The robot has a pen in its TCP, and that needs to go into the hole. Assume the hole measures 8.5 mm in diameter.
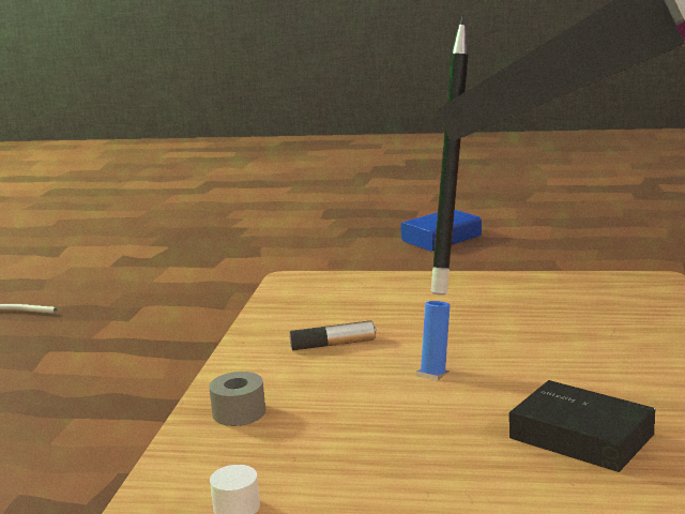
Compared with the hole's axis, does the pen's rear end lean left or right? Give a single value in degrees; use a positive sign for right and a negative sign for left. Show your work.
Leading end at (438, 293)
50 mm back along its center line: (447, 190)
If it were straight, that would be at (446, 190)
The difference has a component of 1.8 px right
At about 2.12 px/mm, that's 1.8 / 2.12 = 0.8 mm
Its rear end leans asin(0.8 / 50) = 1° that way, so its leading end points left
Final answer: 1
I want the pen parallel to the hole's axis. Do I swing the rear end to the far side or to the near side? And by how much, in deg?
3 deg to the near side
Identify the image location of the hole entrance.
(437, 303)
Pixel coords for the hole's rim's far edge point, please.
(437, 301)
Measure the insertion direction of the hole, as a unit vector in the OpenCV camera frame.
[-0.05, 0.98, 0.16]
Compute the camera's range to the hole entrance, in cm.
46.8 cm
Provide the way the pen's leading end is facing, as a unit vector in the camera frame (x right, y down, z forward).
[-0.07, 0.99, 0.12]
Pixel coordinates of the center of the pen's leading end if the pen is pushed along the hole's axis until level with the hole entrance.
(438, 302)
